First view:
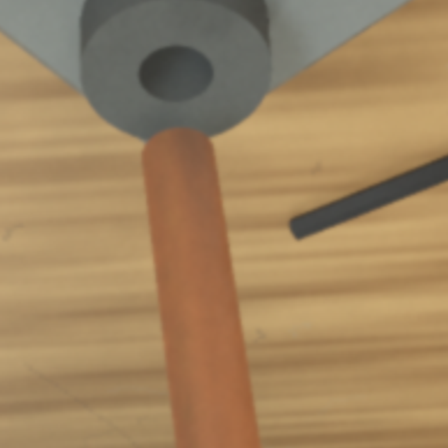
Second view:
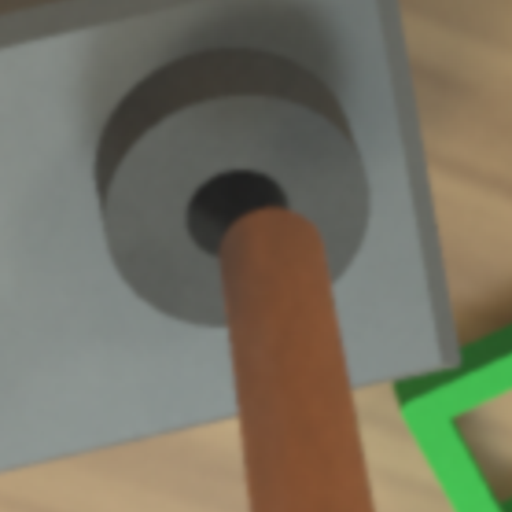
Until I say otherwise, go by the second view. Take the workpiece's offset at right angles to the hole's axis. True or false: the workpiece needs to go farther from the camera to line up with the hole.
True
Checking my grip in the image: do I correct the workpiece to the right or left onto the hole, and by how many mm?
Left, 2 mm
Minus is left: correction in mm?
-2 mm
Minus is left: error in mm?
2 mm
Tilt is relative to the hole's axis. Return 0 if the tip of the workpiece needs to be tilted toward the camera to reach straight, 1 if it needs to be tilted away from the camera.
0
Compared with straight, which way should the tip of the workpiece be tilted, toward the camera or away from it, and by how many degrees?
Toward the camera, 3°
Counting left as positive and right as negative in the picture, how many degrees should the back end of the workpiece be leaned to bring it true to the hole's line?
-3°
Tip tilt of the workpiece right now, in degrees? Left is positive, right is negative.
-3°
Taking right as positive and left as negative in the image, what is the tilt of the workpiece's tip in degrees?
3°
